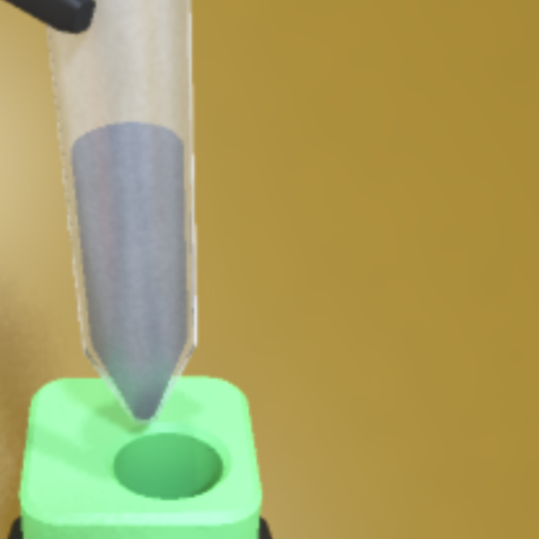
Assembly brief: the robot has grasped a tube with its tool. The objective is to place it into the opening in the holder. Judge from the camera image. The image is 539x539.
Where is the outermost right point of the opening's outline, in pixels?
(223, 459)

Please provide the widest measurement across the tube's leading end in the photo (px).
27

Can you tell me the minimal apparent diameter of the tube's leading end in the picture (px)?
18

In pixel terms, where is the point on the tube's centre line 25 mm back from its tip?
(135, 275)

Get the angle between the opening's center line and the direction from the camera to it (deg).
52

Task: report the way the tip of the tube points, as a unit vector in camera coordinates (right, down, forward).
[0.05, 0.71, 0.70]

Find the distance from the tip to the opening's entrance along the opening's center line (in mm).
5.7

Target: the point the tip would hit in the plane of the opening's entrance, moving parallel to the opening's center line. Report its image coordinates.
(144, 447)

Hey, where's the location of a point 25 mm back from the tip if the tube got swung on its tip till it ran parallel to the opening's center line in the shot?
(145, 264)

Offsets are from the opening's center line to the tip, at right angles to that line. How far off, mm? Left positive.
3.6 mm

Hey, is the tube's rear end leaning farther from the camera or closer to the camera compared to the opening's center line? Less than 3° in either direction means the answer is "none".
closer

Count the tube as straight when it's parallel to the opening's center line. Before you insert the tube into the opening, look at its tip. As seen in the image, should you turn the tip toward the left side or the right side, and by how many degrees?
The left side, 3 degrees

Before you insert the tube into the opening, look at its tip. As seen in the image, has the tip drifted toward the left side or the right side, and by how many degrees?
The right side, 3 degrees

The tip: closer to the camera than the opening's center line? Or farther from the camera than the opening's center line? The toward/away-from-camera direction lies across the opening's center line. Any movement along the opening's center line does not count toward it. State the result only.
farther

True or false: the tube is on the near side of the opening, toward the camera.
False
